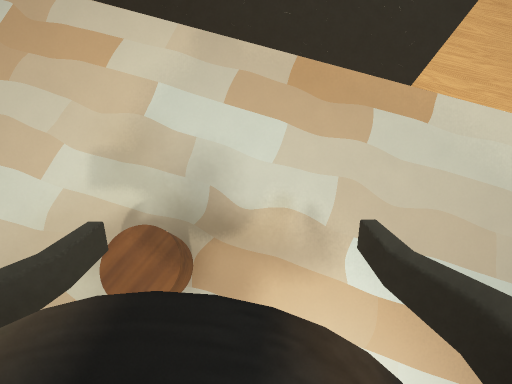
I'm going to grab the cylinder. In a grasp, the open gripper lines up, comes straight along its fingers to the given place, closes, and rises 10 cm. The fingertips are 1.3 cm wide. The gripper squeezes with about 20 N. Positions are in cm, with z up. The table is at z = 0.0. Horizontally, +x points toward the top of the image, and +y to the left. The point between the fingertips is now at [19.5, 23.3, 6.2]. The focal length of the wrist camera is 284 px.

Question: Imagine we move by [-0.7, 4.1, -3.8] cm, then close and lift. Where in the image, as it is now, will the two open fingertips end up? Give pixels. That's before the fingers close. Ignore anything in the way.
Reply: [61, 260] and [256, 258]

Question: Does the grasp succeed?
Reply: Yes

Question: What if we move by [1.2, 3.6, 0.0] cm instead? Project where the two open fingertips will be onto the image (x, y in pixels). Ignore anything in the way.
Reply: [23, 208] and [268, 207]

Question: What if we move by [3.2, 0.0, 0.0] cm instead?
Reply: [117, 162] and [350, 160]

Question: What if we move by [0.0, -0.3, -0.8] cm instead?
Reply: [122, 239] and [360, 237]

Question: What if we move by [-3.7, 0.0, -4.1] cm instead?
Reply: [136, 321] and [338, 320]

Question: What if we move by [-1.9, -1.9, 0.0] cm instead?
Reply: [148, 287] and [414, 285]
